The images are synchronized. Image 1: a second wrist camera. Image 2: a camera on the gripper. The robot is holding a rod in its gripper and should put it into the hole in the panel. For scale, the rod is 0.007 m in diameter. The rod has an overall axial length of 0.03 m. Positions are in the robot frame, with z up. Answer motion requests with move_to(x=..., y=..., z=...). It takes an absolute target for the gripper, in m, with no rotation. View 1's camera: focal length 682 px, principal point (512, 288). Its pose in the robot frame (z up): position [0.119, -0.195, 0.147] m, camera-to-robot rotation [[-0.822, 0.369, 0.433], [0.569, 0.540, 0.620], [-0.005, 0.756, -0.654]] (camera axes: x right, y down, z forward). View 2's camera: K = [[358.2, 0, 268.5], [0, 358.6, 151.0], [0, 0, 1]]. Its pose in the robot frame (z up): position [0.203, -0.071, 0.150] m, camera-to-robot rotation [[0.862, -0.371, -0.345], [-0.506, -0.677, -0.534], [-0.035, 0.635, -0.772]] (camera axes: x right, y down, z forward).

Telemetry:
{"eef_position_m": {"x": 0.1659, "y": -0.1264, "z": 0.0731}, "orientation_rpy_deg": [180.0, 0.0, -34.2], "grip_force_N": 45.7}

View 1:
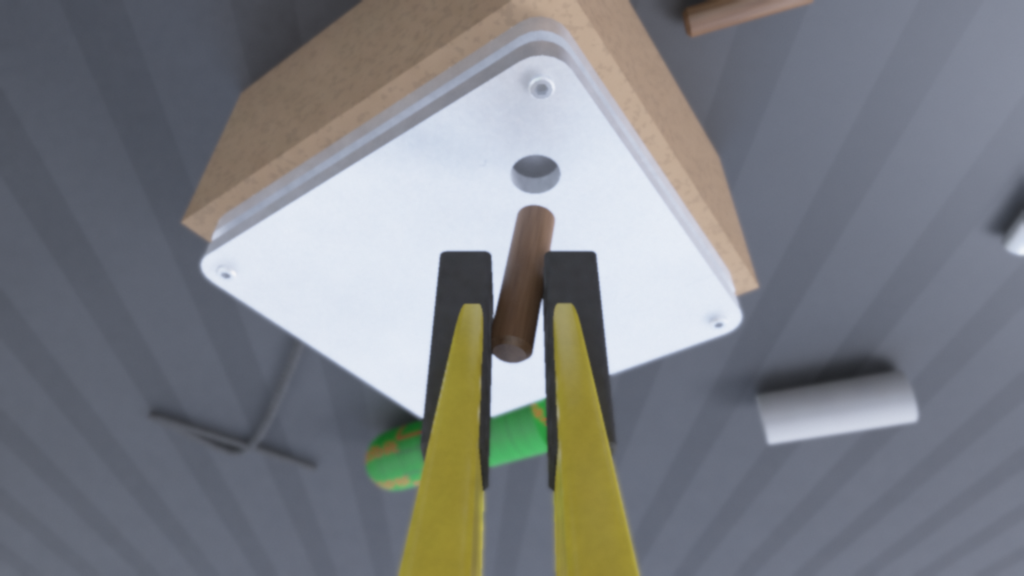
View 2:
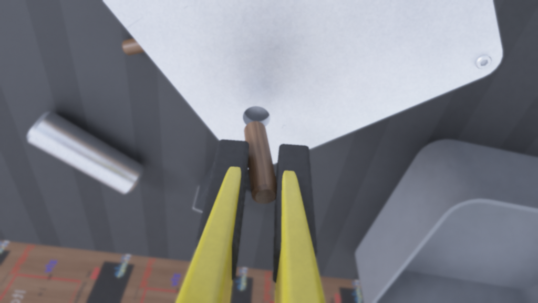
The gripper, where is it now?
{"x": 0.1659, "y": -0.1264, "z": 0.0731}
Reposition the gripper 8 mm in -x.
move_to(x=0.1579, y=-0.1264, z=0.0731)
